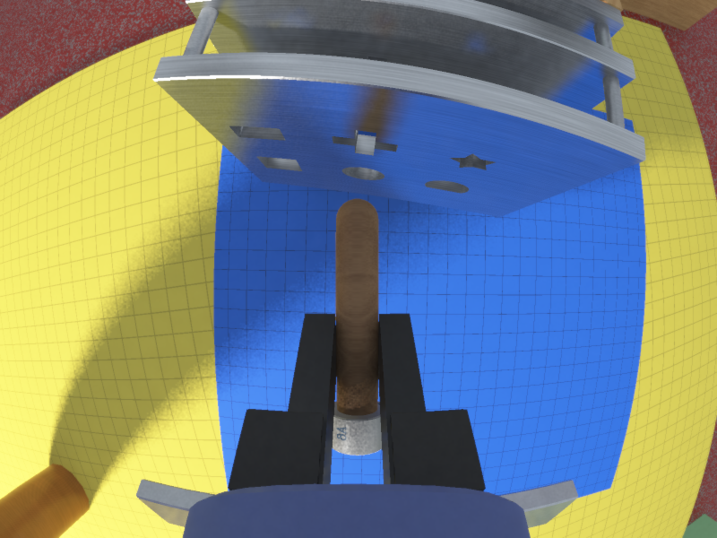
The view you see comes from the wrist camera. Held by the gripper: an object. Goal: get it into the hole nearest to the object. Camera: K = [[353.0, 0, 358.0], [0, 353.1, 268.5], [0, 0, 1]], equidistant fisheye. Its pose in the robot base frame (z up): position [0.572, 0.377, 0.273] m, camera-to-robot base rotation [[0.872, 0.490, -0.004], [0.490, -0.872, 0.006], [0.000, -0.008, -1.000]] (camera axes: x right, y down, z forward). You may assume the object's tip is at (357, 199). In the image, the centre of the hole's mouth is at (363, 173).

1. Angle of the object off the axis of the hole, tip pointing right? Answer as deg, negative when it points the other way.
-8.2

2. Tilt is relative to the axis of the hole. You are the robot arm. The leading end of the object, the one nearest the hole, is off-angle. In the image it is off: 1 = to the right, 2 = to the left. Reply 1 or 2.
2

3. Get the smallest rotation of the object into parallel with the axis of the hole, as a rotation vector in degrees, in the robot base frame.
[0, 0, -8]

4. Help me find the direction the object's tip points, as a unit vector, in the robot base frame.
[-0.49, 0.87, -0.01]

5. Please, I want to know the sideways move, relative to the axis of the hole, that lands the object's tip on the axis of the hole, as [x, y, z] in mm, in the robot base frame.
[0.8, 0.3, -0.3]

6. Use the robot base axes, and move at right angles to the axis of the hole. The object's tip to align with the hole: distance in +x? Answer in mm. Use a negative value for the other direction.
1

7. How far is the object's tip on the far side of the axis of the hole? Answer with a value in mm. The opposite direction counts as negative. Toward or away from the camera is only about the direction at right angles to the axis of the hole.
0

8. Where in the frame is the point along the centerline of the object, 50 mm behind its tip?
(357, 331)

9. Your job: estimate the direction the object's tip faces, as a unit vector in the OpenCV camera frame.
[0.00, -1.00, 0.01]

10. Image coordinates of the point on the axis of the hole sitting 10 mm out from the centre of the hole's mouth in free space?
(359, 198)

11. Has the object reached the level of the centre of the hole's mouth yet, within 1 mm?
No

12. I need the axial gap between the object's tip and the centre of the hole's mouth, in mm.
11 mm

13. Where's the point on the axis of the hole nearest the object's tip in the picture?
(359, 199)

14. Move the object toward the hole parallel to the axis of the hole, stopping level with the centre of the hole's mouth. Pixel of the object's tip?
(361, 173)

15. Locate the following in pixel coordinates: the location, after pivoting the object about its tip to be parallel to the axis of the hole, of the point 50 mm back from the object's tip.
(338, 330)
